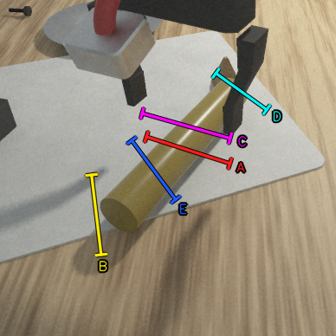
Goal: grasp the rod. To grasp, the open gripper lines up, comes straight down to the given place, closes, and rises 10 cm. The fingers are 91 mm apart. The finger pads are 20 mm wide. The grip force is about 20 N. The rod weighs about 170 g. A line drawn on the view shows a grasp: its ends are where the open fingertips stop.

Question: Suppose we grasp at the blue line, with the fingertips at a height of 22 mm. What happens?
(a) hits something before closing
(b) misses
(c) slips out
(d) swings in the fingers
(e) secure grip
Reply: c
